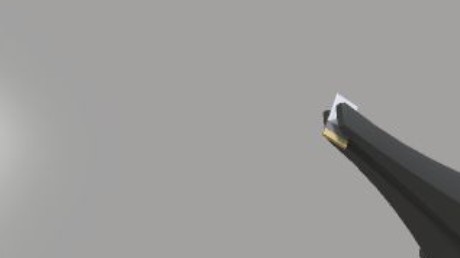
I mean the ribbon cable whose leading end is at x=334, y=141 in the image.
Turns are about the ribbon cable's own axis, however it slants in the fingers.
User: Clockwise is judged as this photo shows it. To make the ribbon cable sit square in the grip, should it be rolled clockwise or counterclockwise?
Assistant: clockwise
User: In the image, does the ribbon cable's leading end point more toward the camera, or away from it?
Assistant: toward
